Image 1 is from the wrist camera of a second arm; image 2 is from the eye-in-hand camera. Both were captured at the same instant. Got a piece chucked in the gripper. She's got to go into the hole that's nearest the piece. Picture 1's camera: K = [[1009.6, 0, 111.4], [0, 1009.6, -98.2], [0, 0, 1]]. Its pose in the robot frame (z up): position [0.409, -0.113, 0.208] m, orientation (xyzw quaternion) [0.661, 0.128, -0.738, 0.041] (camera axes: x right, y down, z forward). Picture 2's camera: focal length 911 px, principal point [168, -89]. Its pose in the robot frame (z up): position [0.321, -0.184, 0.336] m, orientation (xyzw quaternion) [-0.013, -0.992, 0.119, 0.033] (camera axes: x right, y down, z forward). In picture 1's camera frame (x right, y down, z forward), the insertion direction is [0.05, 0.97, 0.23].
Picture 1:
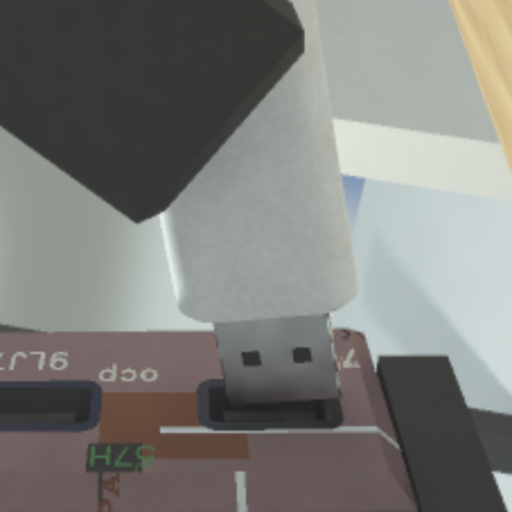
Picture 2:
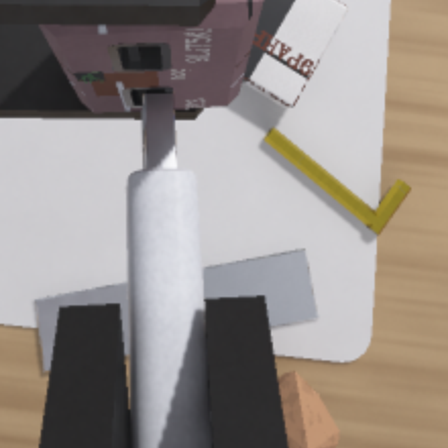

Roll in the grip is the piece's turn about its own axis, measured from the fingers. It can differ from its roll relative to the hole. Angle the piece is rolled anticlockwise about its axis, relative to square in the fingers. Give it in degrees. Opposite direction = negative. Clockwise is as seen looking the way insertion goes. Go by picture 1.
-6
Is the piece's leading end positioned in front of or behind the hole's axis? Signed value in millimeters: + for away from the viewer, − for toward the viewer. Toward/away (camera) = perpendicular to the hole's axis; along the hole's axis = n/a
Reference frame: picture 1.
1.3
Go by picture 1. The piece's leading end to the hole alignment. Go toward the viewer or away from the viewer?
toward
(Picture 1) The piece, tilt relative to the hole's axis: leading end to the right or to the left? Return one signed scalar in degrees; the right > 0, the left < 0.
8
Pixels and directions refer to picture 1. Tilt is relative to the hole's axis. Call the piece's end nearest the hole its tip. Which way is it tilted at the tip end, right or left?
right
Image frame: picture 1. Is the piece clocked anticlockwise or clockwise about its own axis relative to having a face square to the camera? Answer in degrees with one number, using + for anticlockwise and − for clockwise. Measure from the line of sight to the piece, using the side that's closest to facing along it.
-5
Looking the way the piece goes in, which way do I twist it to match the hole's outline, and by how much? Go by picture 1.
Counterclockwise, 5°
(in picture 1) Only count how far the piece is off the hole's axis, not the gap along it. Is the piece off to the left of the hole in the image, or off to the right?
It's off to the right.
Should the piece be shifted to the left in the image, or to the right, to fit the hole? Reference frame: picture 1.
It should be shifted to the left.
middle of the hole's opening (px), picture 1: [268, 403]
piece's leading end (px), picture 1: [284, 388]
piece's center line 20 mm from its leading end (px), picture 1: [254, 223]
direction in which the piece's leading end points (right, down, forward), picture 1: [0.19, 0.96, 0.21]
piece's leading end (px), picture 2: [156, 105]
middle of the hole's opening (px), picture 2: [148, 97]
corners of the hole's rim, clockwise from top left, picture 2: [129, 89], [165, 88], [166, 104], [133, 106]
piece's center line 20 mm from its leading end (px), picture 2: [162, 240]
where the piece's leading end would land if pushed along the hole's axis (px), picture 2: [156, 99]
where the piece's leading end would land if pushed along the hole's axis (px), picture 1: [284, 396]
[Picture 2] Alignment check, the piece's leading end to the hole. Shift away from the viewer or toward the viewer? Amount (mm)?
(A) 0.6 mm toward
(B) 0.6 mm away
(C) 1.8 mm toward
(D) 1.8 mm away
C
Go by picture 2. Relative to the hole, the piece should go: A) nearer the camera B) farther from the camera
A
